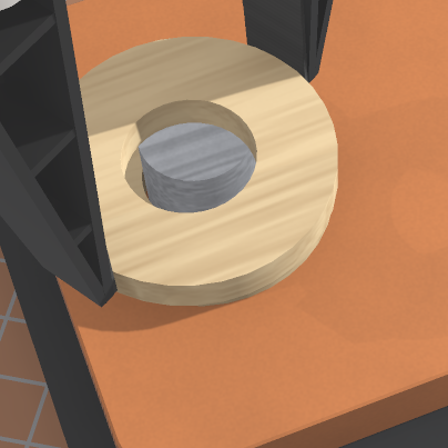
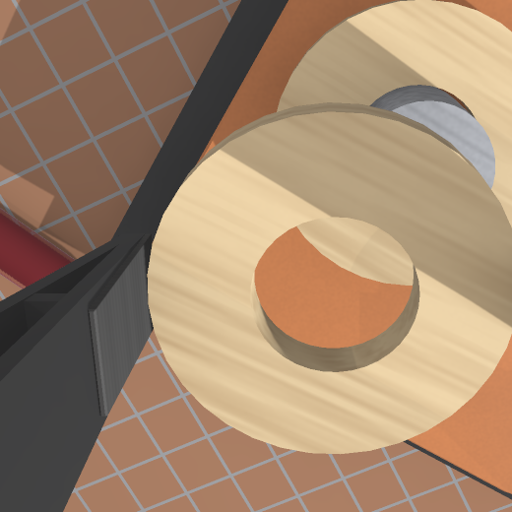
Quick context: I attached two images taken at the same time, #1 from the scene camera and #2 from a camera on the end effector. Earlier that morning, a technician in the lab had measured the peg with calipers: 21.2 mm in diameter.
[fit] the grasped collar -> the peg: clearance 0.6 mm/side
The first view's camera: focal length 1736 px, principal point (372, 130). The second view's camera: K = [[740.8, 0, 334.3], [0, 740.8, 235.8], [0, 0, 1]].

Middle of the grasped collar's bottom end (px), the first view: (191, 177)
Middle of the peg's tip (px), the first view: (195, 131)
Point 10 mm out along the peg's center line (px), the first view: (190, 99)
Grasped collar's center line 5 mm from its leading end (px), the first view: (189, 161)
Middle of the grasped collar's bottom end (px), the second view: (334, 277)
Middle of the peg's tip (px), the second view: (425, 170)
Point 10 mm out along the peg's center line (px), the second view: (434, 187)
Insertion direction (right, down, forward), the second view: [0.00, -0.32, 0.95]
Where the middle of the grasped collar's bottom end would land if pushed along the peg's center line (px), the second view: (334, 245)
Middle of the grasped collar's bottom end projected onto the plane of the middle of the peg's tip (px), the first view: (198, 218)
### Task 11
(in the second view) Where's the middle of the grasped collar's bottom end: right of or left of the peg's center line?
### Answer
Left
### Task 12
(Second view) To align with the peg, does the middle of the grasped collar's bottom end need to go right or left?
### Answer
Right
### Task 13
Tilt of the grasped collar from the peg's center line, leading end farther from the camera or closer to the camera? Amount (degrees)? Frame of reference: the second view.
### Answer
1° closer
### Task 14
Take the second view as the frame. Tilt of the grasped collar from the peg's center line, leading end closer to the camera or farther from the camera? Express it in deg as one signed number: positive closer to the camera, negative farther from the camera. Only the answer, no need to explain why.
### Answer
+1
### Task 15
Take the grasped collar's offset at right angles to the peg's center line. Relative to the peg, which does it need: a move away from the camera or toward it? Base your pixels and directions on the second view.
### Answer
toward
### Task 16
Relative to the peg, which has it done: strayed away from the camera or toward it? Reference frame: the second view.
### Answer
away
